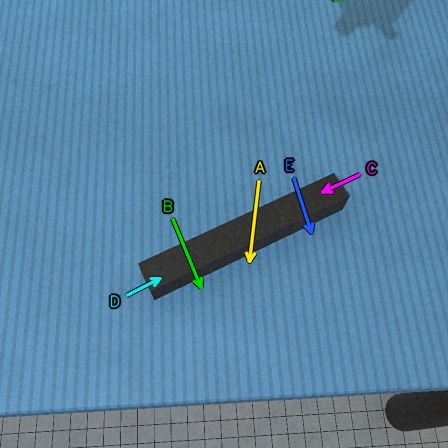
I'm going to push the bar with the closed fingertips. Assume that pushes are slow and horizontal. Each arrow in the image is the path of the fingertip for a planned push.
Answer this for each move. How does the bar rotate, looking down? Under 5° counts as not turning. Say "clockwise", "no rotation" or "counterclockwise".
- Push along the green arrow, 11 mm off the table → counterclockwise
